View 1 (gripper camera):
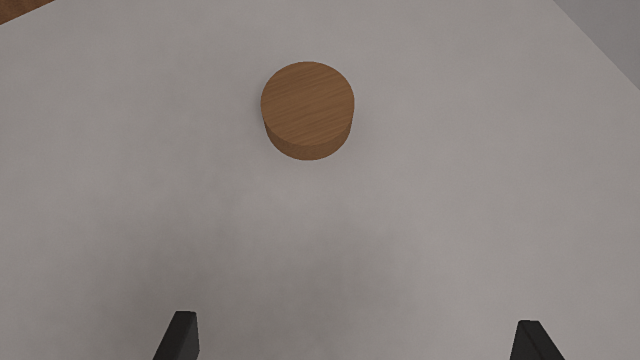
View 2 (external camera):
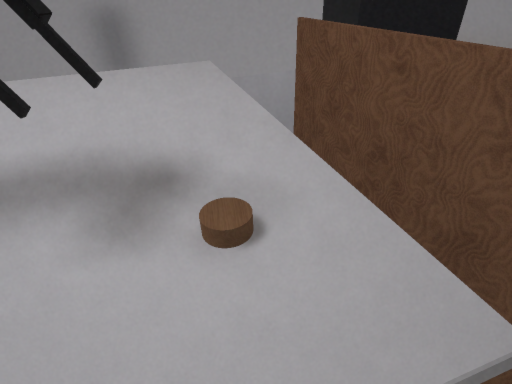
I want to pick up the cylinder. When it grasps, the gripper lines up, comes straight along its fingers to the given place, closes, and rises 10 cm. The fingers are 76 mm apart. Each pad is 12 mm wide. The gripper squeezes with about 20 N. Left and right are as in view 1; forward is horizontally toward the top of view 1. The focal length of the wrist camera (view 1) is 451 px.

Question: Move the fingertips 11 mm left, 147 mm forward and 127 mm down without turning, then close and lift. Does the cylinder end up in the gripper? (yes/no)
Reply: yes
